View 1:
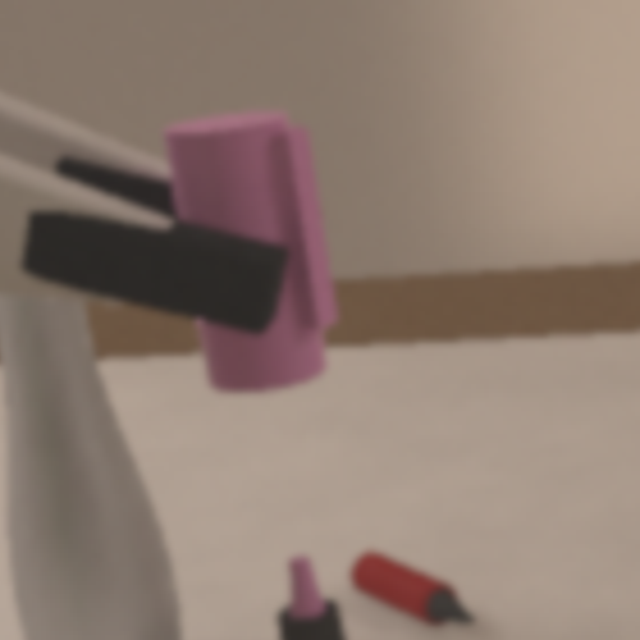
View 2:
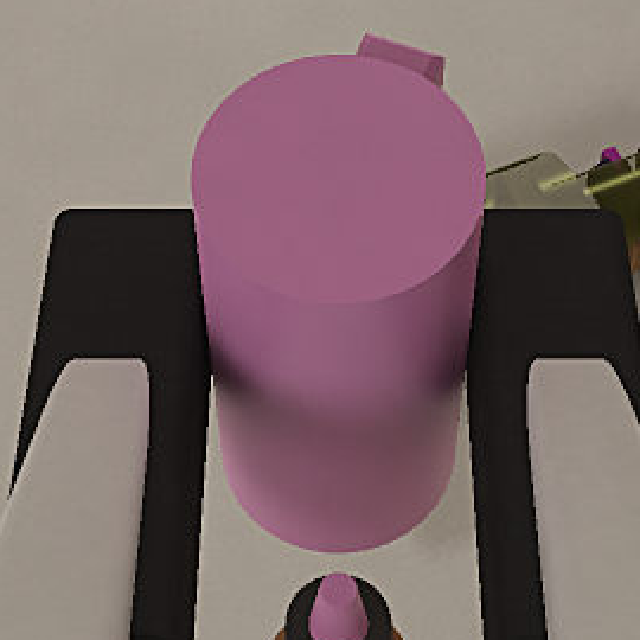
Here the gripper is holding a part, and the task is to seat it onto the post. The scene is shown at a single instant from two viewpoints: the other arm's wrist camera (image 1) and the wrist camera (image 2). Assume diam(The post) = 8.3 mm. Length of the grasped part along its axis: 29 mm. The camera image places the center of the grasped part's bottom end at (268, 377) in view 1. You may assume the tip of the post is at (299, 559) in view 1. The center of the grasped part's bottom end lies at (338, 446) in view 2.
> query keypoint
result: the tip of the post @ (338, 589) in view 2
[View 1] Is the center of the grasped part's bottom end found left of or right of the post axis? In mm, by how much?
0.0 mm

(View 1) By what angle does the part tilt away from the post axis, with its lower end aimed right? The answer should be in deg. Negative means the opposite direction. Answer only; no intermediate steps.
0
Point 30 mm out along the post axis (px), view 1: (257, 310)
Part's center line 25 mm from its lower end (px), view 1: (231, 158)
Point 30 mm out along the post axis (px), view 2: (338, 385)
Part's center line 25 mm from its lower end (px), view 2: (338, 219)
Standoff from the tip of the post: 22.2 mm
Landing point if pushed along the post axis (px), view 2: (338, 589)
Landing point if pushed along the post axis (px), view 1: (299, 559)
